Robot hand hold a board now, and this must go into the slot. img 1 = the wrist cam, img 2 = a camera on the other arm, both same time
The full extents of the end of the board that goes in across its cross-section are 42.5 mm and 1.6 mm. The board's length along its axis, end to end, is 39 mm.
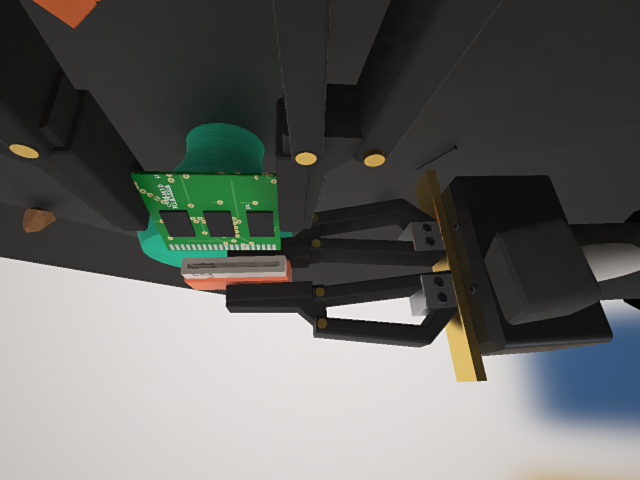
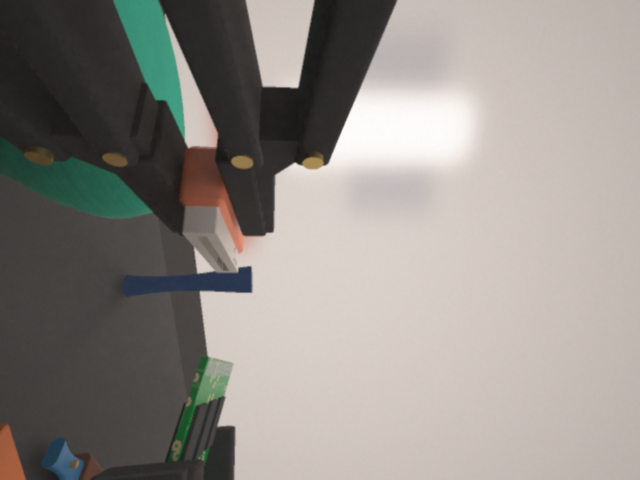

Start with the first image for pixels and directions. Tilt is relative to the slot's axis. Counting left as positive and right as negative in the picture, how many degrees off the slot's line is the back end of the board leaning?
-4°

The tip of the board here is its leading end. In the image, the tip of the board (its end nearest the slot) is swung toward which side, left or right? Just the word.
left

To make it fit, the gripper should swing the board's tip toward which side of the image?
Right

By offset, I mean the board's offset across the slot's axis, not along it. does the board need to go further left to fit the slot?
yes

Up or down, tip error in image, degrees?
Down 13°

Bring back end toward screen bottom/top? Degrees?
Toward screen bottom, 13°

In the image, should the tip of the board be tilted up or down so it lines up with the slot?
up

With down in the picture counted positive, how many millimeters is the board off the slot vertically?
4 mm
